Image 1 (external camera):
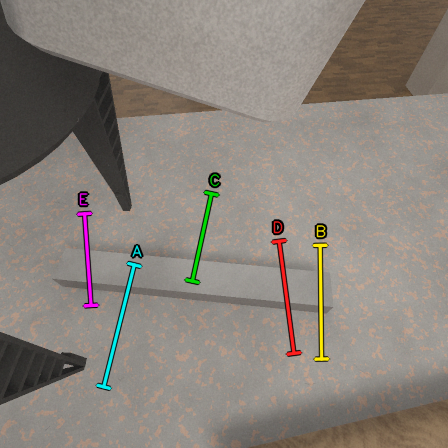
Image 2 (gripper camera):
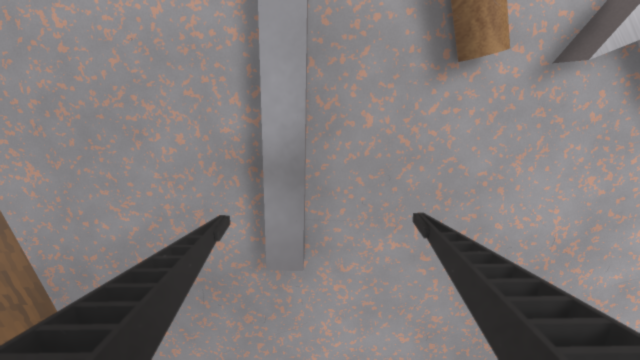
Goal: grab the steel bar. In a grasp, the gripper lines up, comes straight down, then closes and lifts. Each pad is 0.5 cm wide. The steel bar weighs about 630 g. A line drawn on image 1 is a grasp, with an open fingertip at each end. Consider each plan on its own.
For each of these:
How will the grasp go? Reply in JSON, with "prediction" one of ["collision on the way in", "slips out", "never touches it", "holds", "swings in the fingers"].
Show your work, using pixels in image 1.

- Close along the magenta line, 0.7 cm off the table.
Open fingertips: (84, 213) and (91, 305)
Way in: clear.
The fingers overlap it by 0.9 cm from their tips.
Width at the pads: 2.9 cm
Once gripped, the pads press on it about 25° from head-on.
Weight: about 630 g
Center of mass: (192, 279), 8.1 cm horizontally from the middle of where it's gripped
That's more twist than the pads can resist.
Answer: {"prediction": "swings in the fingers"}

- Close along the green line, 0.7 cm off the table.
Open fingertips: (192, 281) and (211, 193)
Way in: a finger hits the steel bar at (193, 277).
Answer: {"prediction": "collision on the way in"}
